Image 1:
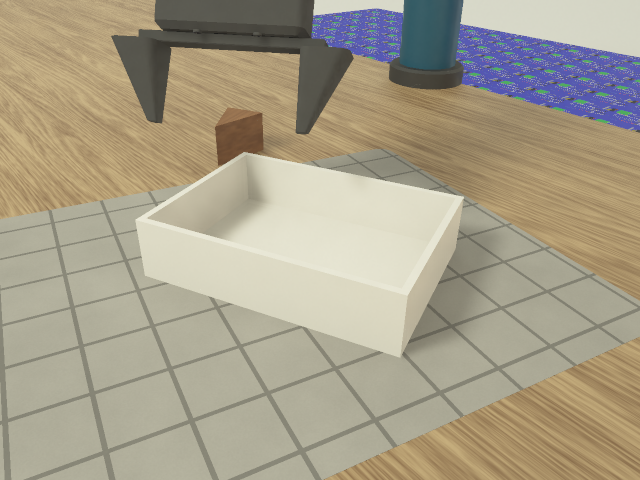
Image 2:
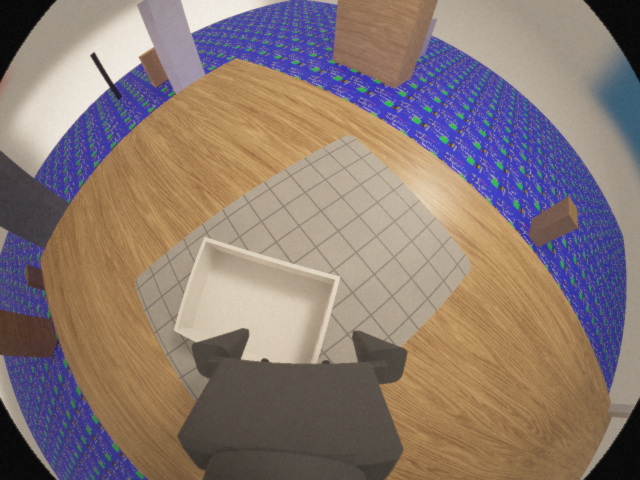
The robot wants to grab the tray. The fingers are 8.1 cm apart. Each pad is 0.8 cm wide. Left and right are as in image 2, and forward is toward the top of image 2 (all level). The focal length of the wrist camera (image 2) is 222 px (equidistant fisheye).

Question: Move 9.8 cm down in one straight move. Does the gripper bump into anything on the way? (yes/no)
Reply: yes
